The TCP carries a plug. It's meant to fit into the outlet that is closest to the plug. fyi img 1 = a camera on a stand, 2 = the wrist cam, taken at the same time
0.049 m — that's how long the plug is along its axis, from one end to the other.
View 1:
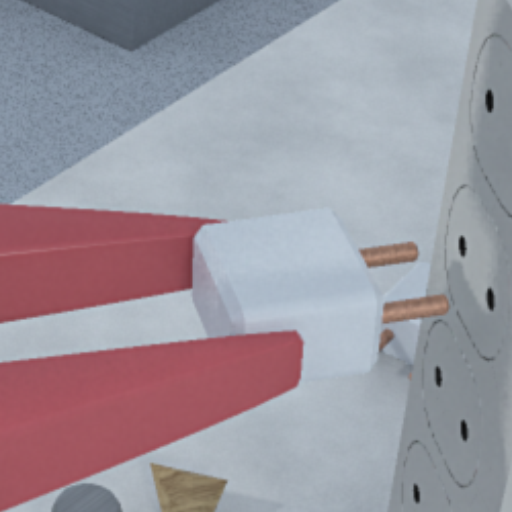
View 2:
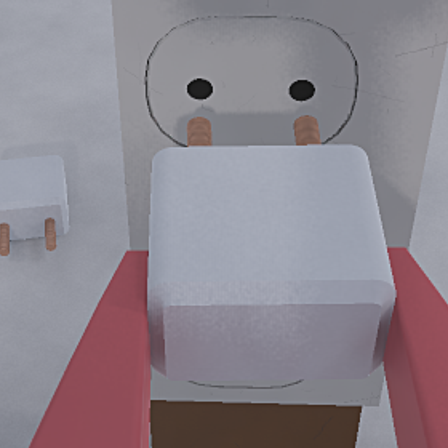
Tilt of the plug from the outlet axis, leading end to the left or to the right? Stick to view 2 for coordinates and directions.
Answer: left
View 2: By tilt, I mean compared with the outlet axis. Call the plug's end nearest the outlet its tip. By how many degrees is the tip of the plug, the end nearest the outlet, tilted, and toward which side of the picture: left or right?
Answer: 2° to the left
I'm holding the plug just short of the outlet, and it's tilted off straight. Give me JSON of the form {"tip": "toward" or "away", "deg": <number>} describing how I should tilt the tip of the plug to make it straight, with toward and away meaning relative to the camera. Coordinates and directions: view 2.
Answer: {"tip": "away", "deg": 2}
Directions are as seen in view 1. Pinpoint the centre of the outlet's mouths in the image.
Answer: [476, 272]
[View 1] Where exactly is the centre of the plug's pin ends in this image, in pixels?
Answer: [430, 277]
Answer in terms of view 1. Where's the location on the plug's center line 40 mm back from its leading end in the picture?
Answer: [251, 303]
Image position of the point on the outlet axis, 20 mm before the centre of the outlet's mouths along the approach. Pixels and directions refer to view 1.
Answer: [387, 279]
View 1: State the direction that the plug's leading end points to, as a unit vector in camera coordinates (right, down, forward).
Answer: [0.98, -0.15, 0.17]
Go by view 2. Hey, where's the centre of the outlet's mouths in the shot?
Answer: [250, 89]
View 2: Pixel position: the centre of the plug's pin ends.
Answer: [252, 123]
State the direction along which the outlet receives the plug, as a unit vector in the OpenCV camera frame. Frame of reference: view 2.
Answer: [0.05, -0.65, 0.76]
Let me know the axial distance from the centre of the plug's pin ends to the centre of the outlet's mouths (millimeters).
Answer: 10 mm
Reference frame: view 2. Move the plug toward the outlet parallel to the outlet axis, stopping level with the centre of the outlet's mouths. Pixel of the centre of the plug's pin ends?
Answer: [251, 90]
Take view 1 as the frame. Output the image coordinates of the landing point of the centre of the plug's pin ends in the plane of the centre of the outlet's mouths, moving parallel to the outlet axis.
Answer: [476, 273]
